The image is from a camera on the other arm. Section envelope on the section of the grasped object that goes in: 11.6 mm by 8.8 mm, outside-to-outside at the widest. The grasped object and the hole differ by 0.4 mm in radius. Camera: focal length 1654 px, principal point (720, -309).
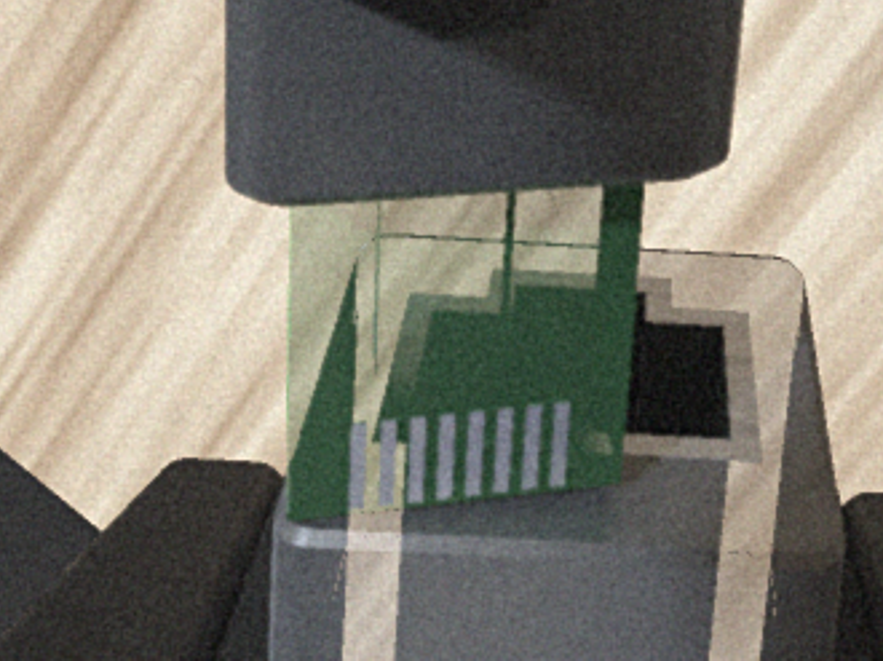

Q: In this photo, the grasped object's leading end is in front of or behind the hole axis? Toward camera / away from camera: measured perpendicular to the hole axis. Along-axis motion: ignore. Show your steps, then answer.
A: Tip at (449, 440), hole at (574, 372)
Gap along the axis ≈ 0.4 mm
Pushed straight in, it lands at (448, 451)
Its miss has a component of 82.0 px toward the viewer
Scale that way ≈ 16.81 px/mm
Offset = 82.0 / 16.81 = 4.9 mm
Answer: in front

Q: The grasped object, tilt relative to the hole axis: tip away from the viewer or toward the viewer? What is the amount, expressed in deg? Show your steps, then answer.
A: If it were straight, the grasped object would be seen about 53° from end-on
It's seen about 49° from end-on
Its rear end leans 53 - 49 = 4° toward the viewer, so its tip points away from the viewer
Answer: 4° away

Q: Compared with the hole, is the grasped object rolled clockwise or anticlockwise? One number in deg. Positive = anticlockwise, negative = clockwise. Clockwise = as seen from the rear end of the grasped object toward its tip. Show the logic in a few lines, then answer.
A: Across its tip, its midline runs from (286, 457) to (603, 424)
Matched to the hole, that would run from (290, 433) to (606, 448)
So it's rolled about 12° anticlockwise
Answer: 12

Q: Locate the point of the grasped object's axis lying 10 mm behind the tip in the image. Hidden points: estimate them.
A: (460, 205)

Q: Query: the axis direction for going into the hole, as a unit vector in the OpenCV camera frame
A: [-0.09, 0.97, 0.22]

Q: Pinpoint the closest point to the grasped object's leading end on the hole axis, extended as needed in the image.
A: (575, 362)

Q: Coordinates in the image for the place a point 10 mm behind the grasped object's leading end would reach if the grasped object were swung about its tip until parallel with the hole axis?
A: (463, 195)
